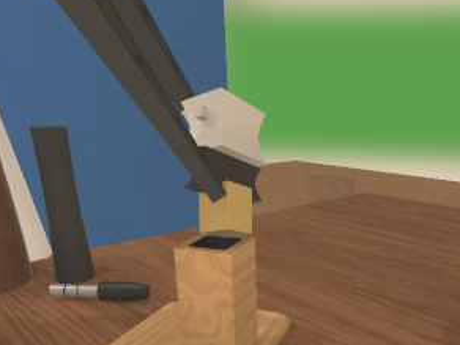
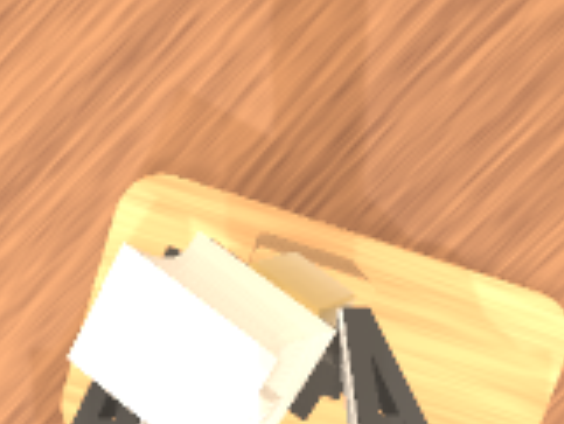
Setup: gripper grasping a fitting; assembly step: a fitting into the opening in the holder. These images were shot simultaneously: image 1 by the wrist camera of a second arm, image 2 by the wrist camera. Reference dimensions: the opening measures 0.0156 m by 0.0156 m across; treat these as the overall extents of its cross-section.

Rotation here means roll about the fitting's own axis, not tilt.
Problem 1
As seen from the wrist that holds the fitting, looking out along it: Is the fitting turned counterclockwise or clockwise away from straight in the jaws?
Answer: clockwise

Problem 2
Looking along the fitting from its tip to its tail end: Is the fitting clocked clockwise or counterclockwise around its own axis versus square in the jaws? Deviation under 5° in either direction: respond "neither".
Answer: counterclockwise

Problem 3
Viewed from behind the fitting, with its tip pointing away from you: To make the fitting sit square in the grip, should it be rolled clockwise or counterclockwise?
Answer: counterclockwise

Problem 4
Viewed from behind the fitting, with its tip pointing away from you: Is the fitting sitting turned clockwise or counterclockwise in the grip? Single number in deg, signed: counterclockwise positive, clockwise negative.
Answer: -32
